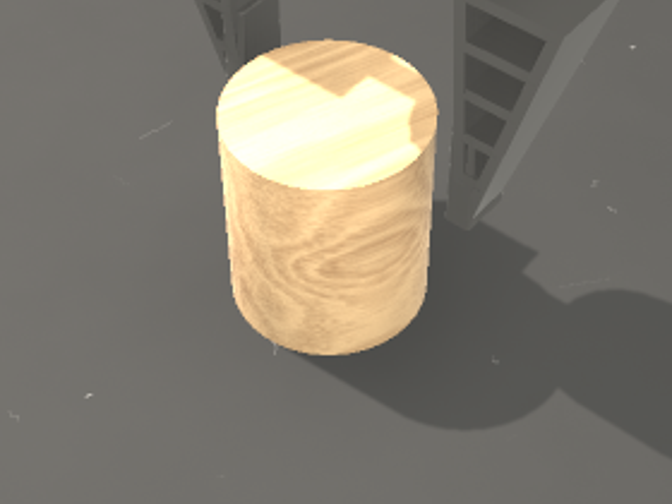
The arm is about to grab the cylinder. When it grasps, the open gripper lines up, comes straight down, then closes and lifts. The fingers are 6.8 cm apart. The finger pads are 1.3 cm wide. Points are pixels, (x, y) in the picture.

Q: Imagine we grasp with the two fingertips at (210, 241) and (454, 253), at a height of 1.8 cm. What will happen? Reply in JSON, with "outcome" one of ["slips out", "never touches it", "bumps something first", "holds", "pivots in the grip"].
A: {"outcome": "holds"}
